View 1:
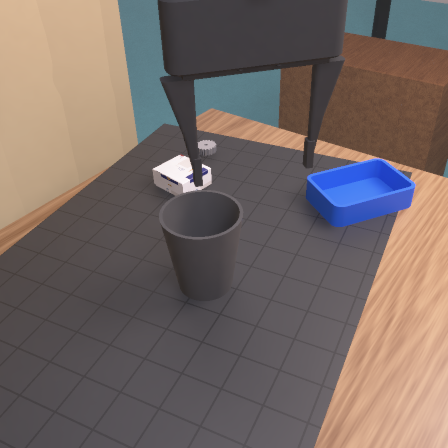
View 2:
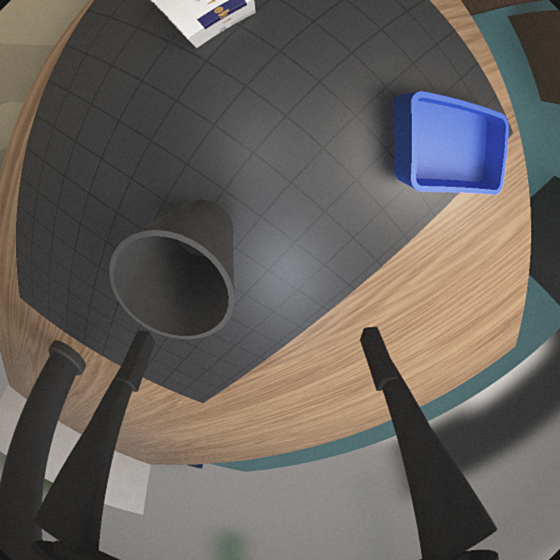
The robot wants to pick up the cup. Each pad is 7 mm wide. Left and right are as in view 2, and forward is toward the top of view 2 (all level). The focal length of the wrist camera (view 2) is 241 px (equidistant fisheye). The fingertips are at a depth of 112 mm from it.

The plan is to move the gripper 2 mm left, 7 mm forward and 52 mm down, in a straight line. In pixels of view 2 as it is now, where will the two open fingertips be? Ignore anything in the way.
(174, 270) and (336, 266)

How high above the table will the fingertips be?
79 mm

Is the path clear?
Yes

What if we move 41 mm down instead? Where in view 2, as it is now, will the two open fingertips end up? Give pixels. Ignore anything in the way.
(174, 288) and (342, 284)

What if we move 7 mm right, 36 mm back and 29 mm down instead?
(192, 341) and (347, 337)
